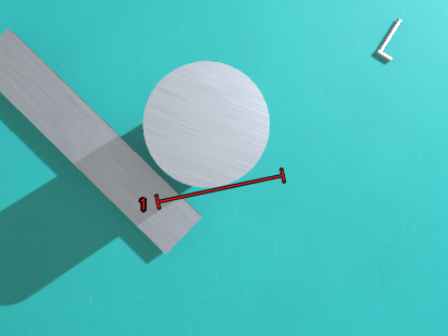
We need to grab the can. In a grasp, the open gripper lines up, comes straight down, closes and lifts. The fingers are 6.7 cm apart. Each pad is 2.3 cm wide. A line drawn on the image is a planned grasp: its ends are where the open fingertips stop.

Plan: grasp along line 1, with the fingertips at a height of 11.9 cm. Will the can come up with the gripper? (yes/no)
no
